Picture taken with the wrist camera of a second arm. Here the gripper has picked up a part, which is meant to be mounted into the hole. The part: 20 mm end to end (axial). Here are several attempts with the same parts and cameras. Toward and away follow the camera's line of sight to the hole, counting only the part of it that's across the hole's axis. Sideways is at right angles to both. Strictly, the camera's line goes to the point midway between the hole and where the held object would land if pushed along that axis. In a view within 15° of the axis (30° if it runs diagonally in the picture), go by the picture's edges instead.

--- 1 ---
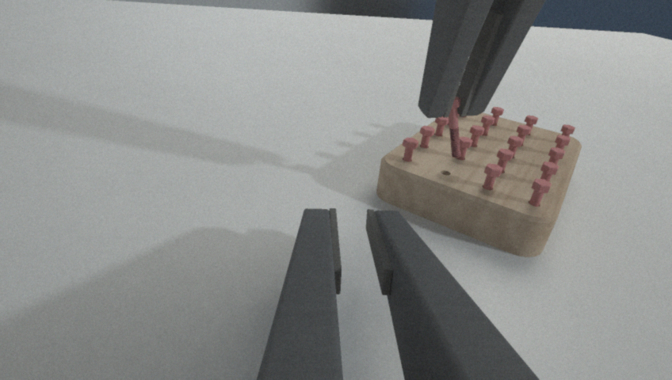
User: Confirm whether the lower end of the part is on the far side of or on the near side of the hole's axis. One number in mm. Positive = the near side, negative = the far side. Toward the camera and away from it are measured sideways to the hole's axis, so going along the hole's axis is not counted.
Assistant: -1.4
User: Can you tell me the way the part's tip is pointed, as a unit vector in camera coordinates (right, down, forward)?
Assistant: [0.22, 0.86, 0.47]

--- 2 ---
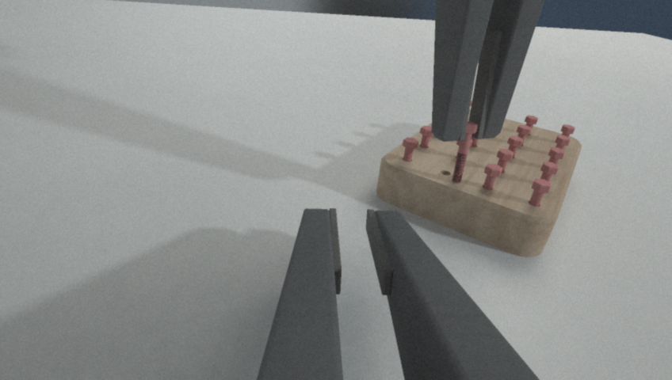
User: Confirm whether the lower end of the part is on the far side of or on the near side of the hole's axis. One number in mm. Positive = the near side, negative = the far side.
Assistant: 4.7
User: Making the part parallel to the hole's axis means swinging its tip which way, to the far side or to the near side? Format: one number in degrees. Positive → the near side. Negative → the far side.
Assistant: -3
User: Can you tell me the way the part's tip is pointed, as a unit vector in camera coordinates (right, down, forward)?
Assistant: [-0.06, 0.88, 0.47]

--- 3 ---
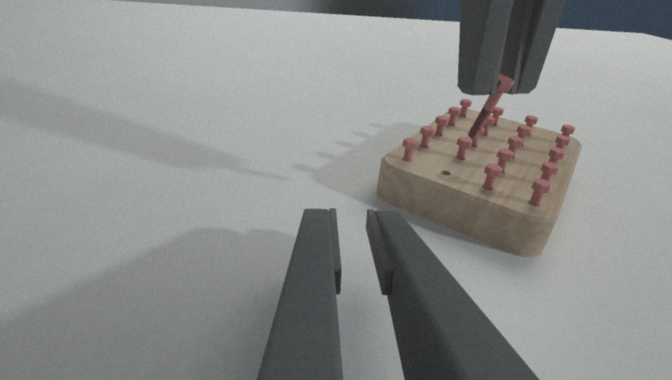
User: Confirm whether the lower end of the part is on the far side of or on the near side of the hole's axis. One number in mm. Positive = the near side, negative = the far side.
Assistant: 7.8
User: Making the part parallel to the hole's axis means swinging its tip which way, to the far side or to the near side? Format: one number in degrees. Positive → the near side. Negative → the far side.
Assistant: 13
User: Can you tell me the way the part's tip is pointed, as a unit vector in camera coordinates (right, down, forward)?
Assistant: [-0.19, 0.66, 0.72]

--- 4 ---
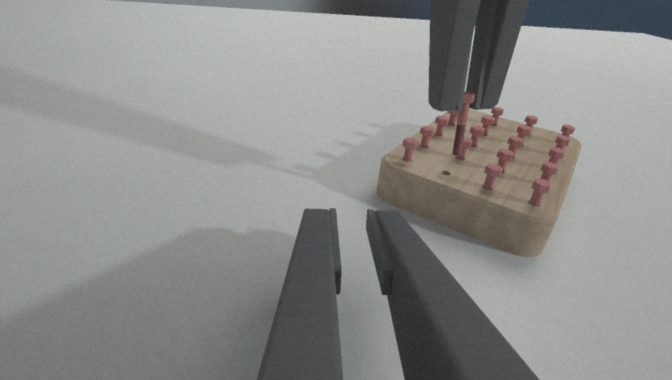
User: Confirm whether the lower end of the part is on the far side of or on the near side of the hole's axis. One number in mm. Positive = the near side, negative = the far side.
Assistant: 2.3
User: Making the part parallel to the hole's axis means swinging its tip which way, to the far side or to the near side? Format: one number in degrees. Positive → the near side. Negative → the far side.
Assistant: -2
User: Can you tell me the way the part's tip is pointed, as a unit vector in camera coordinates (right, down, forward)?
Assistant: [0.00, 0.88, 0.47]

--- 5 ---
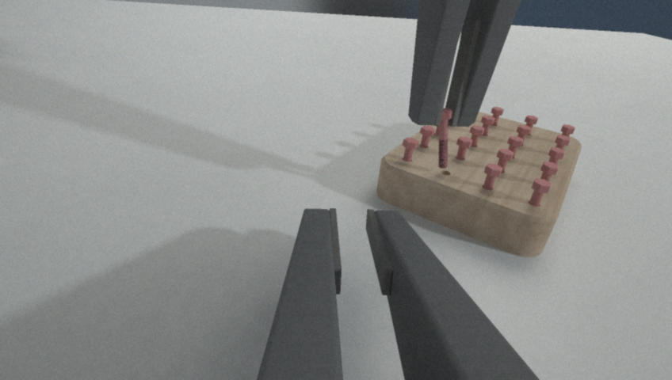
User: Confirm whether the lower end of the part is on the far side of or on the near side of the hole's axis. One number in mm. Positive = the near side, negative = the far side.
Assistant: 1.1
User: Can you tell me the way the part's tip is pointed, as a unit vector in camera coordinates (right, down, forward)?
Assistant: [0.12, 0.86, 0.50]

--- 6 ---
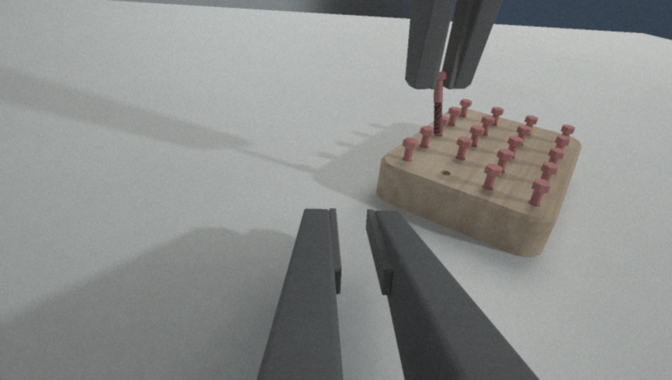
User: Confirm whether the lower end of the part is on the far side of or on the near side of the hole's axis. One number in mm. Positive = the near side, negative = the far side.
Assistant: -2.6
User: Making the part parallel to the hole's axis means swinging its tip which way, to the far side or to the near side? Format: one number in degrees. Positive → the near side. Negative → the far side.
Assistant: -11
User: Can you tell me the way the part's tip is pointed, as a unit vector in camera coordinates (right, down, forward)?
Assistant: [0.06, 0.95, 0.29]

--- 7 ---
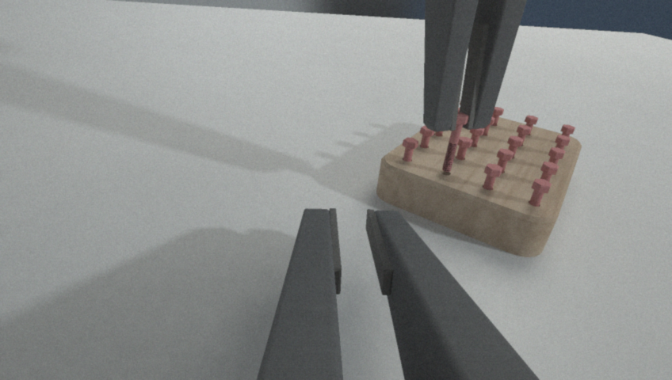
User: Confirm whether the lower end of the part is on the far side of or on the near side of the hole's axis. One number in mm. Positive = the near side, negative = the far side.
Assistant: 0.0
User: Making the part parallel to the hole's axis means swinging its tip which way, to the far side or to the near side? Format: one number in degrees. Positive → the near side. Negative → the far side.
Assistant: 0
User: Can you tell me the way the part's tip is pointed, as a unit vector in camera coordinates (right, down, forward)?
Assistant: [-0.08, 0.85, 0.52]

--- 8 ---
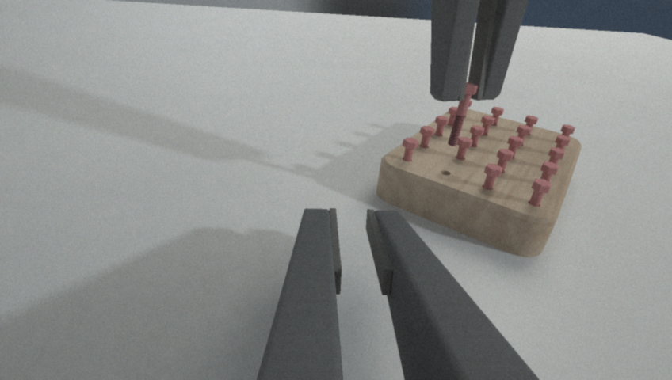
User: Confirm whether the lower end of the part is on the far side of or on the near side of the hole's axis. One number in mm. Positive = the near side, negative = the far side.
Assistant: 1.2
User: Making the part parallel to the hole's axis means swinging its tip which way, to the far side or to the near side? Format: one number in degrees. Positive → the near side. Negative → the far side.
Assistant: -1
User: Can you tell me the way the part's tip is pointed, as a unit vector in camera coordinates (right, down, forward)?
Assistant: [-0.11, 0.86, 0.50]
